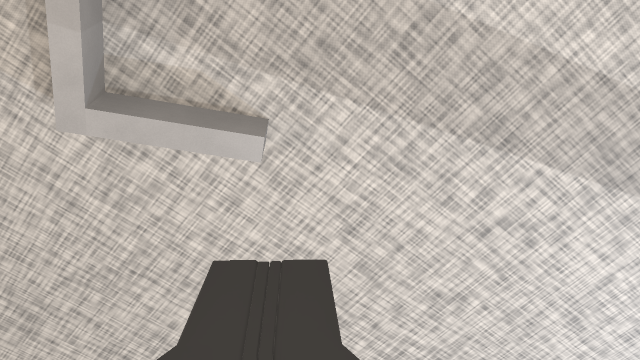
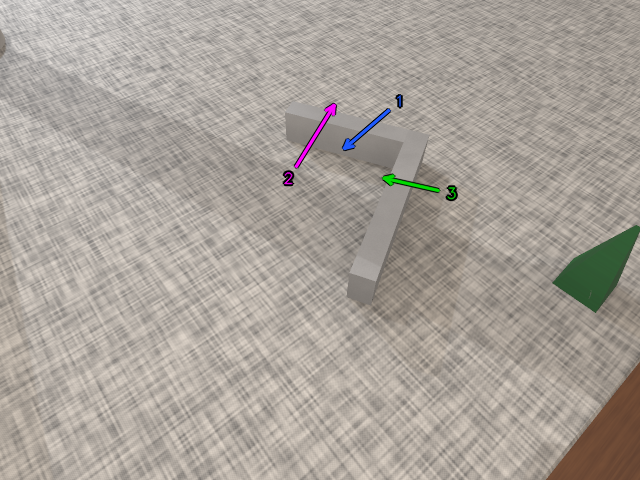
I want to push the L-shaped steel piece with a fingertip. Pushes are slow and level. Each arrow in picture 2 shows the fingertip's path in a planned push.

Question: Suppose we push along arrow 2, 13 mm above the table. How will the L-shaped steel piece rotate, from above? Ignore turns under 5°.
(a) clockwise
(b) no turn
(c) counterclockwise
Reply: a
